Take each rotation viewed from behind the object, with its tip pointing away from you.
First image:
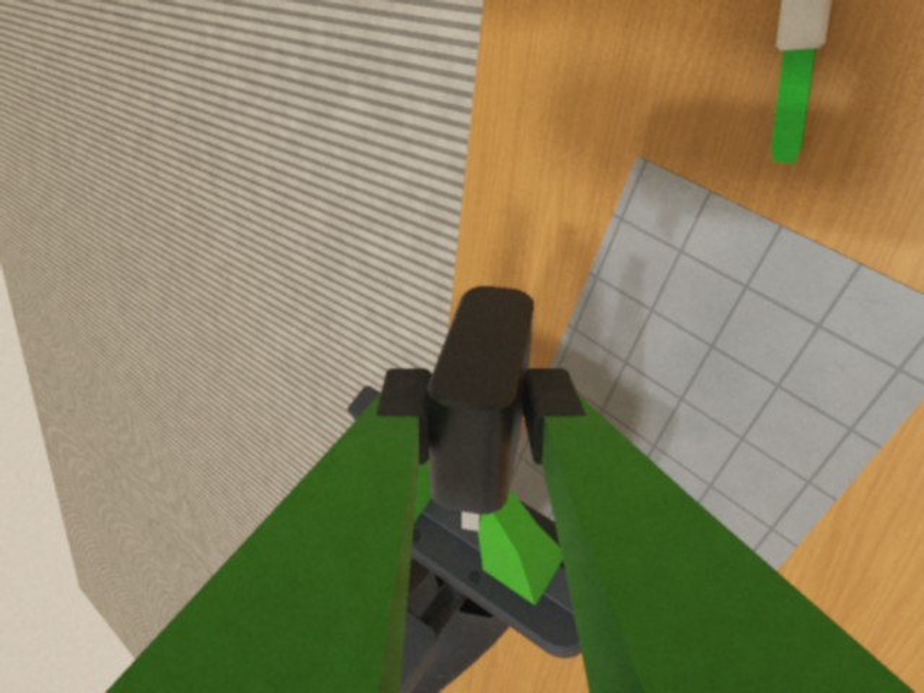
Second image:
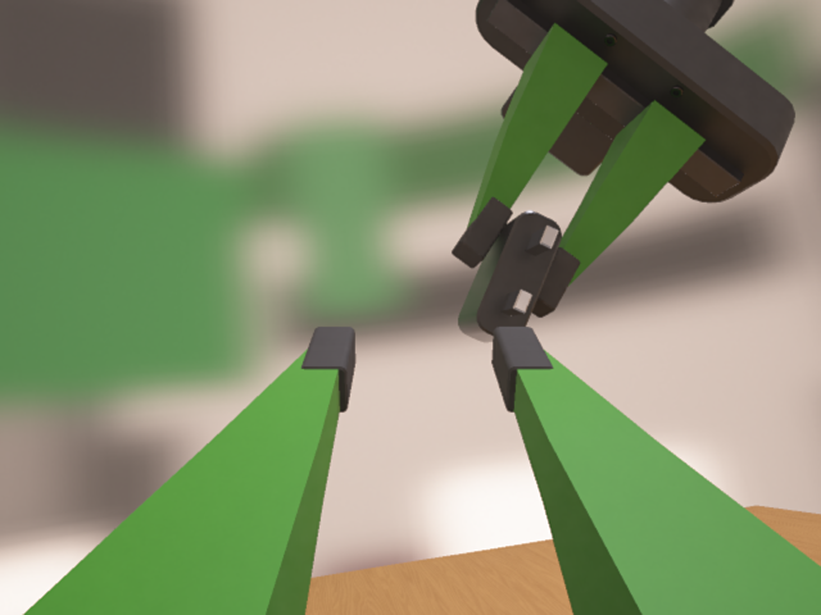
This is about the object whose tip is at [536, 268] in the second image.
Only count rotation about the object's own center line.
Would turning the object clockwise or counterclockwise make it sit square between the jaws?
counterclockwise
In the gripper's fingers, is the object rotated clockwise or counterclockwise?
clockwise
